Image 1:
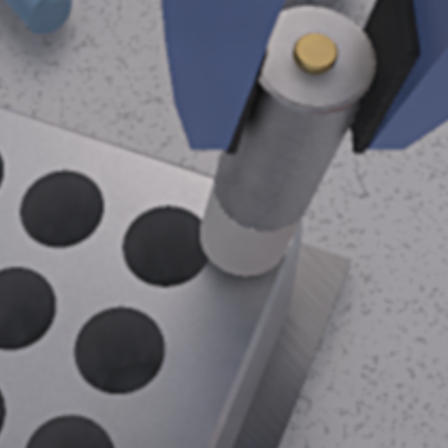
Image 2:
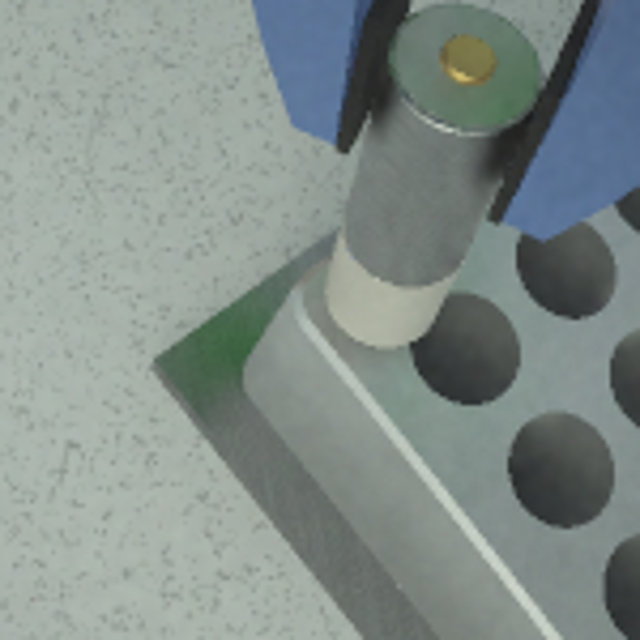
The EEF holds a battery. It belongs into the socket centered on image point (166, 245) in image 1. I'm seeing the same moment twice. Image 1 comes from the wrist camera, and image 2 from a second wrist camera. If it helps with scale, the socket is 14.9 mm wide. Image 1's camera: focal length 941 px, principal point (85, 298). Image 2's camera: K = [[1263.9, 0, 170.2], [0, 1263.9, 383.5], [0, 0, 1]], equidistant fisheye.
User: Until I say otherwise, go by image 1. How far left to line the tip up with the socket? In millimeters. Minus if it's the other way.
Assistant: 12.7
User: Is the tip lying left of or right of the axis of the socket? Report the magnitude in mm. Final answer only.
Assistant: 12.7 mm right
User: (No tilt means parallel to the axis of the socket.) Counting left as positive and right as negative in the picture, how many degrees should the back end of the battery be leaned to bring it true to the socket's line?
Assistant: 9°
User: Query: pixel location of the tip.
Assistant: (243, 235)
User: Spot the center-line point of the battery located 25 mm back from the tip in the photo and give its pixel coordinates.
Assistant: (272, 162)
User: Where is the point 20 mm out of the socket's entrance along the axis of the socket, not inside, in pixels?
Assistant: (157, 192)
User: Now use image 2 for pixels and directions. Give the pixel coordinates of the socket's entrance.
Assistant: (466, 347)
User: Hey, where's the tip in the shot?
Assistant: (382, 294)
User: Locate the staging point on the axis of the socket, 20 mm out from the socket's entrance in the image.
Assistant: (527, 294)
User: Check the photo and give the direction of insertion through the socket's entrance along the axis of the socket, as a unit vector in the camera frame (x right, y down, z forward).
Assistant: [-0.13, 0.27, 0.95]
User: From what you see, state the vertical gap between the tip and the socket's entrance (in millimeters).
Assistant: 2.0
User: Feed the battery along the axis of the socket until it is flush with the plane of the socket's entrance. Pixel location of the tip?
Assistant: (377, 300)
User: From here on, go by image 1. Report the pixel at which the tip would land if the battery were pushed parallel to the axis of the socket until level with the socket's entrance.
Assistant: (243, 240)
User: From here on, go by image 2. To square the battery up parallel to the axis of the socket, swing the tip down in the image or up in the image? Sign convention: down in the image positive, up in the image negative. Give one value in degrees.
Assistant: -4
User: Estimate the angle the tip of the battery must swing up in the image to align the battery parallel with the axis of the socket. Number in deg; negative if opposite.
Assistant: 4
